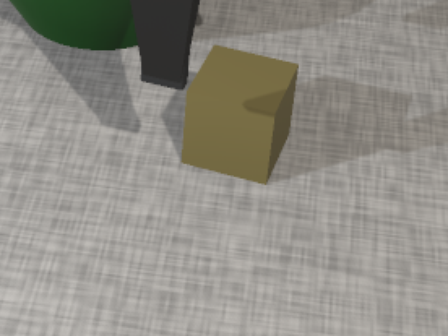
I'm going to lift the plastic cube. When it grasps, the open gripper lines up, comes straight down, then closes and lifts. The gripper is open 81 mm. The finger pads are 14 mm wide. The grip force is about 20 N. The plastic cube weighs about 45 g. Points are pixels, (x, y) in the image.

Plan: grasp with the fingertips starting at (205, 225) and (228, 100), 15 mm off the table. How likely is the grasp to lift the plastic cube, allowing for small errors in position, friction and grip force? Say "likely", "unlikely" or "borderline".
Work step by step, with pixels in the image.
Way in: a finger hits the plastic cube at (251, 60).
Answer: unlikely
